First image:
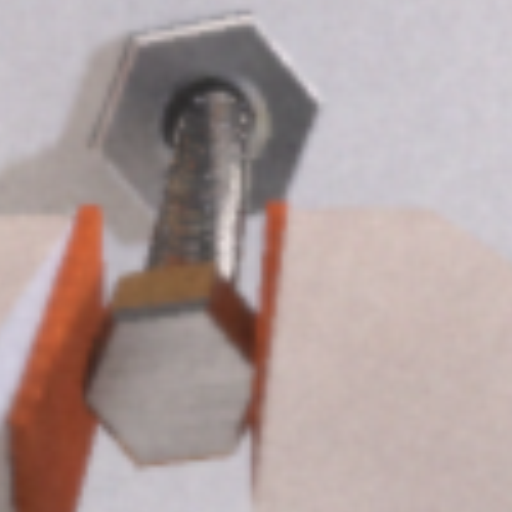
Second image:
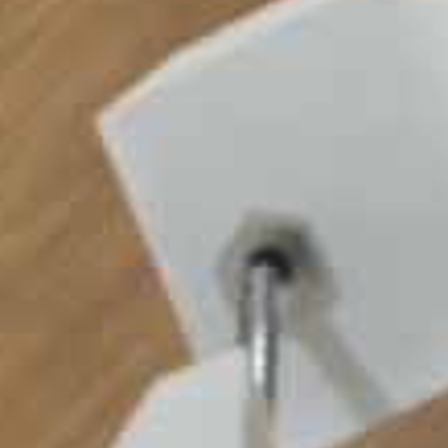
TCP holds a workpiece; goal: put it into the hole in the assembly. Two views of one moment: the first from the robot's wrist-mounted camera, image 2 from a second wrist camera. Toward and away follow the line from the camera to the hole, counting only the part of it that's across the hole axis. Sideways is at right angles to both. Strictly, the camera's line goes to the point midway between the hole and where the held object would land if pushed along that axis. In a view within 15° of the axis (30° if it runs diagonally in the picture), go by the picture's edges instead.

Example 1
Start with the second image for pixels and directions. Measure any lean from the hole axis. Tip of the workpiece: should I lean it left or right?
Right.
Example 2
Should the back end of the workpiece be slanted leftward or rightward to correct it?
It should be slanted leftward.
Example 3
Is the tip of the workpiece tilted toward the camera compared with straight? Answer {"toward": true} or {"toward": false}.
{"toward": true}
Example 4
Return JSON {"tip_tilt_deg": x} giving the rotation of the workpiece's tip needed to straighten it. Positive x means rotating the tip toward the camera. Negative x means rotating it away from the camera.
{"tip_tilt_deg": -7.2}
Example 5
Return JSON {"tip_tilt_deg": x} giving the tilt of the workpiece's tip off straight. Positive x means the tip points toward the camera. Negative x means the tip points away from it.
{"tip_tilt_deg": 7.2}
